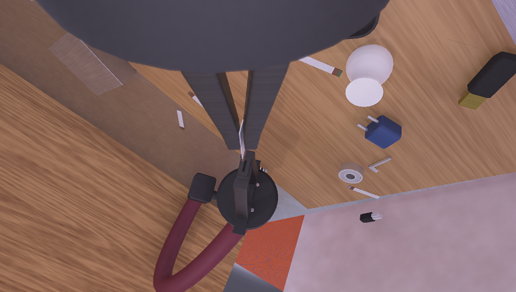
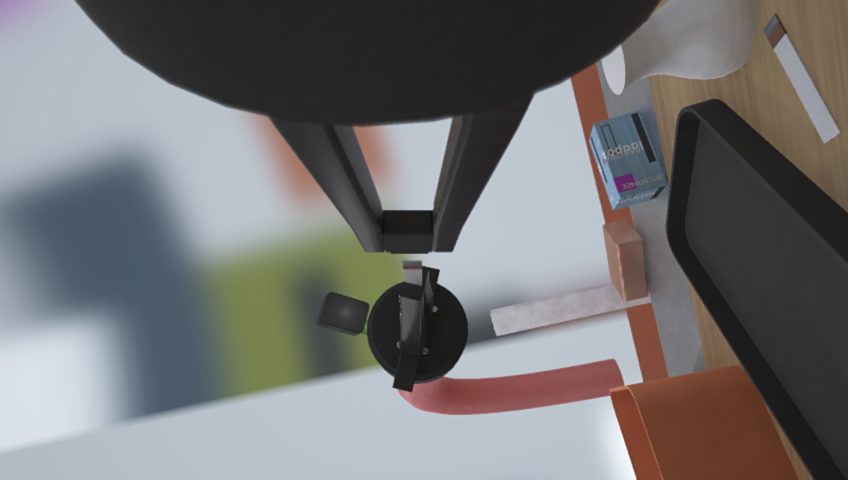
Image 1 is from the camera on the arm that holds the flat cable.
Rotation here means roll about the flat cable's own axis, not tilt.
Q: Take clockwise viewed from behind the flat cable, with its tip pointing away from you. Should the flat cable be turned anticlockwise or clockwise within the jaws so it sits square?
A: Anticlockwise
